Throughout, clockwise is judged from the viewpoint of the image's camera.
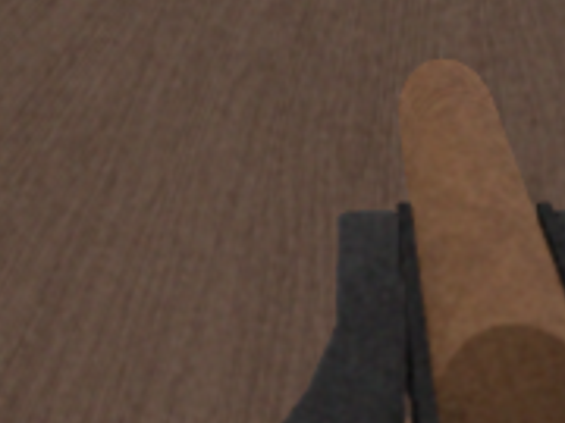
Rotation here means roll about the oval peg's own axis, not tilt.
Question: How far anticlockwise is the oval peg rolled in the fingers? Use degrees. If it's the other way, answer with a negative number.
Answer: +15
